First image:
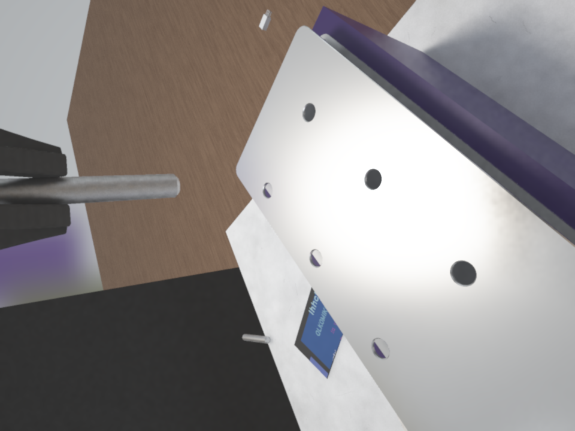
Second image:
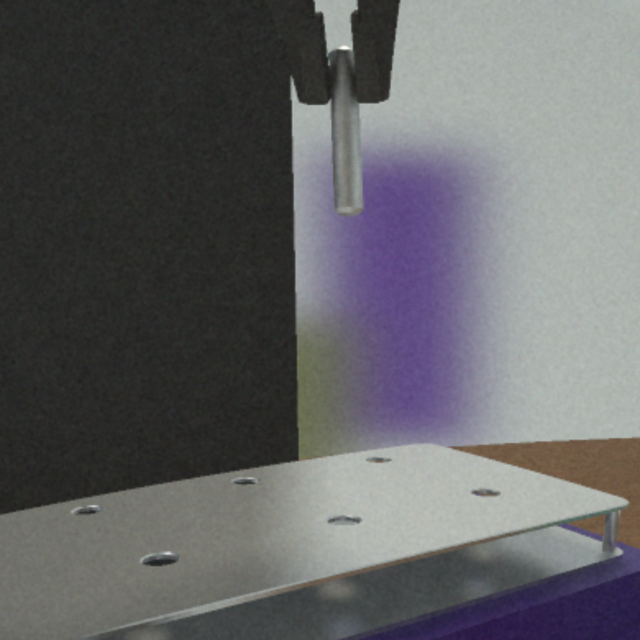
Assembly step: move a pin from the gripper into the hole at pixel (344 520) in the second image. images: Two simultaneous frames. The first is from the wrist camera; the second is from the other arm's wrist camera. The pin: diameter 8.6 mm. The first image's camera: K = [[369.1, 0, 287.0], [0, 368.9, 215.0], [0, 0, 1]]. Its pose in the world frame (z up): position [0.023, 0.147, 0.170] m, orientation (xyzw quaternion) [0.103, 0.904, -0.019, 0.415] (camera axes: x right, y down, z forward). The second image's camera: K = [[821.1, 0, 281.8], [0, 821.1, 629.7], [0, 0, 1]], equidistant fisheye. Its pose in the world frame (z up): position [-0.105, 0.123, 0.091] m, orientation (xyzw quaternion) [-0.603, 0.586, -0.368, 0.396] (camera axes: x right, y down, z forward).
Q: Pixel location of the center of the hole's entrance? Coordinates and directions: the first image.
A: (372, 179)
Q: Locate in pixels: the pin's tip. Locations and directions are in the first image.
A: (177, 185)
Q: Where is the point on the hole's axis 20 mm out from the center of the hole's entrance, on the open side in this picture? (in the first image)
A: (346, 178)
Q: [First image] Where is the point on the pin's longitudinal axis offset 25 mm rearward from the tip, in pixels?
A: (102, 188)
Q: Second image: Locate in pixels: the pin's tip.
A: (349, 214)
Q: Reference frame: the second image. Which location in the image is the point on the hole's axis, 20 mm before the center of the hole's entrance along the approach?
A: (344, 453)
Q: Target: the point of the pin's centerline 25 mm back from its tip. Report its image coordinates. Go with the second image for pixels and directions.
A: (346, 137)
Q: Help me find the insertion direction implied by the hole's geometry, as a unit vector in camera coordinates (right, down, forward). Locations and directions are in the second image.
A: [0.02, 0.91, 0.42]
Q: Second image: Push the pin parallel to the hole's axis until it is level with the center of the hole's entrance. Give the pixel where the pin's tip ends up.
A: (350, 500)
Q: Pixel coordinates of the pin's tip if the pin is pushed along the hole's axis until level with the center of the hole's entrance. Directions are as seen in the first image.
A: (339, 185)
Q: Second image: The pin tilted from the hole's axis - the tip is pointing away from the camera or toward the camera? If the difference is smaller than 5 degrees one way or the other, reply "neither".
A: toward
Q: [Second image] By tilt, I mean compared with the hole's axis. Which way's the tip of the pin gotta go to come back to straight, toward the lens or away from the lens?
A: Away
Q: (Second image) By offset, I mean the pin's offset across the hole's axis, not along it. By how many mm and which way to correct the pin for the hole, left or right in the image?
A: 2 mm left
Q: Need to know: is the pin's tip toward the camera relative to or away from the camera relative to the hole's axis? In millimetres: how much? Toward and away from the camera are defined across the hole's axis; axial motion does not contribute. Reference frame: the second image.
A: 22 mm away
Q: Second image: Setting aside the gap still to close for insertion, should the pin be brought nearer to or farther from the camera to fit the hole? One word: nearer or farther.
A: nearer
